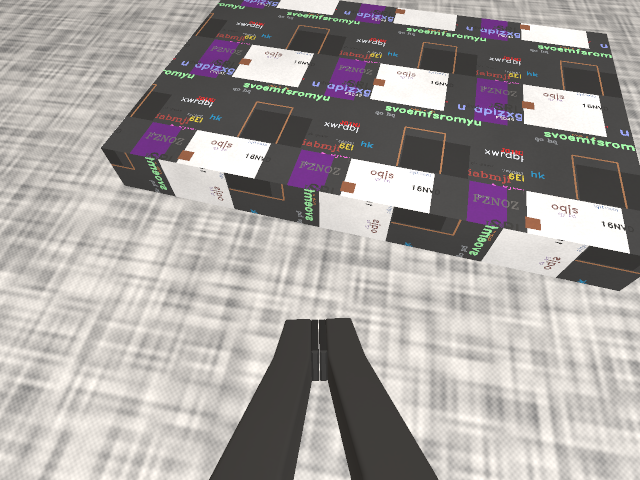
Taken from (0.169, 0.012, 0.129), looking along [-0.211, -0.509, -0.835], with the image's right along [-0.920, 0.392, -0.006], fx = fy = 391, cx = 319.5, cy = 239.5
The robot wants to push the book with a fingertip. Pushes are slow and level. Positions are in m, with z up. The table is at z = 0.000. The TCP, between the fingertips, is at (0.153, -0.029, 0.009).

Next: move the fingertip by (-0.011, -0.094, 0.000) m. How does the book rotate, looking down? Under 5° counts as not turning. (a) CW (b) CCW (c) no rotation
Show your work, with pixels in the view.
The push goes from (318, 332) to (259, 137).
In the view, it goes mostly up.
The center of mass is at (381, 104). Projected to the push's height, it's at (380, 108).
The push's line passes left of the center of mass.
Pushing up, left of the center of mass, turns it clockwise.
Answer: a

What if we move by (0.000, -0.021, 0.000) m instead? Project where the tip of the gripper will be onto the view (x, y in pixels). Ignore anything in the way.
(295, 279)
